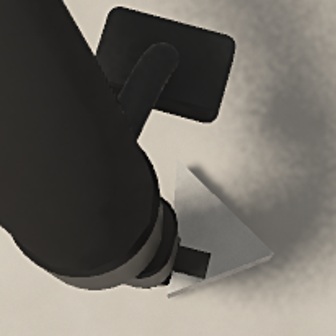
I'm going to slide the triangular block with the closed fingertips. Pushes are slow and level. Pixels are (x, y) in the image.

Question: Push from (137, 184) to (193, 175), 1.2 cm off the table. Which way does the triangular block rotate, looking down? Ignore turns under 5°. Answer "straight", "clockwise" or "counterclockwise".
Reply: clockwise
